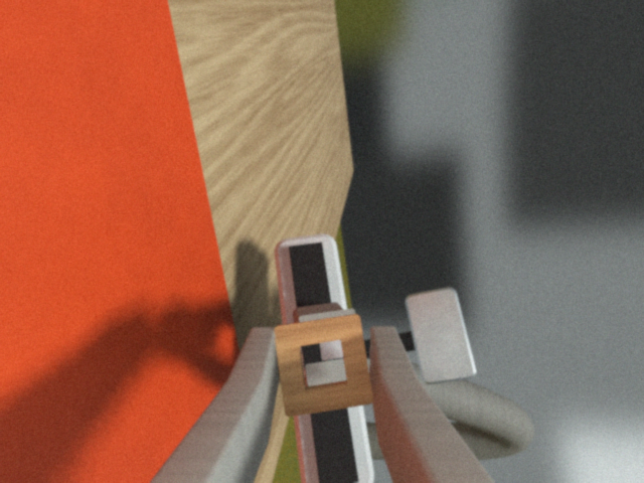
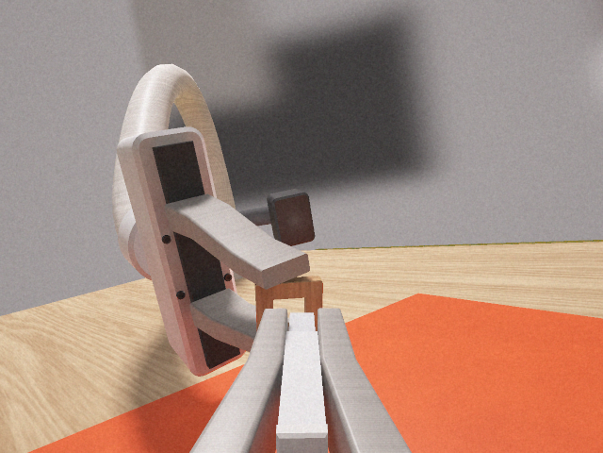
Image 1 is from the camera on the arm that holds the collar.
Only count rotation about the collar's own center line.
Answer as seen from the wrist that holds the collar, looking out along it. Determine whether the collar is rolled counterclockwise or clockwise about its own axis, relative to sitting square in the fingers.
counterclockwise
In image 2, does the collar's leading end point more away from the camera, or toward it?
toward
